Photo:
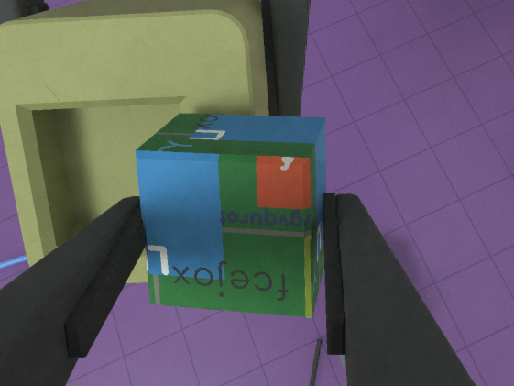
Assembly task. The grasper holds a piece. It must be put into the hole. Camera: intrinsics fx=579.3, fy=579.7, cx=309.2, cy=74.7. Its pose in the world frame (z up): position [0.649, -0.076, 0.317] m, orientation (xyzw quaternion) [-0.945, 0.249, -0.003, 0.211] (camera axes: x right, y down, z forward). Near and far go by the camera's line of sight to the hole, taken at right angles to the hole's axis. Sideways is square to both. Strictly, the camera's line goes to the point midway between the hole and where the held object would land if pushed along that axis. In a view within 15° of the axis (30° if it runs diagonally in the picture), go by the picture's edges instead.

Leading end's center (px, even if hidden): (255, 182)
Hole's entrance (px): (112, 181)
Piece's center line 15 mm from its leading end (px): (234, 219)
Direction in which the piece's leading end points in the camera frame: [0.15, -0.25, 0.96]
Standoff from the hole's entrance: 4.0 mm
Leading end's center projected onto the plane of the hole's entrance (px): (258, 174)
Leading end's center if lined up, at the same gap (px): (104, 189)
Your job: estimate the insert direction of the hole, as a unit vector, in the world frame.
[0.26, 0.56, -0.79]
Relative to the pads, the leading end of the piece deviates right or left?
Right
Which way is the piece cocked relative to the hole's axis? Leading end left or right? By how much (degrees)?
5.2 degrees right
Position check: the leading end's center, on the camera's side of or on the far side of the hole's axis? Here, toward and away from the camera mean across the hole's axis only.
Camera's side
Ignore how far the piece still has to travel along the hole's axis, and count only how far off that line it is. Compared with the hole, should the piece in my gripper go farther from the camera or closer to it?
It should go farther from the camera.
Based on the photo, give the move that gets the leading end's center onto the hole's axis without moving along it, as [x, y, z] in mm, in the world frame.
[-27.1, 13.5, 0.7]
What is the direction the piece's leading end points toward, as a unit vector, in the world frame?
[0.36, 0.50, -0.79]
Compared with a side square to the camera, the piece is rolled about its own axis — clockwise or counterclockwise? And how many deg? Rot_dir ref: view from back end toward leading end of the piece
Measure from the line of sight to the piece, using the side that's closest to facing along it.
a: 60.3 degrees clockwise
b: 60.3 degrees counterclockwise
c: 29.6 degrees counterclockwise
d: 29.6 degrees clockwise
c
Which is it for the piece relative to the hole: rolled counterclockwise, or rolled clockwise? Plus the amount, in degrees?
2.5 degrees clockwise
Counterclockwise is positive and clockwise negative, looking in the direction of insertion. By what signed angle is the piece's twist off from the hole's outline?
-2.5°
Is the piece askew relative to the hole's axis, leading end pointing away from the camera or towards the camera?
Towards
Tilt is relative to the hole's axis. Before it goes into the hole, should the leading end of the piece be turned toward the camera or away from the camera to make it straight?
away
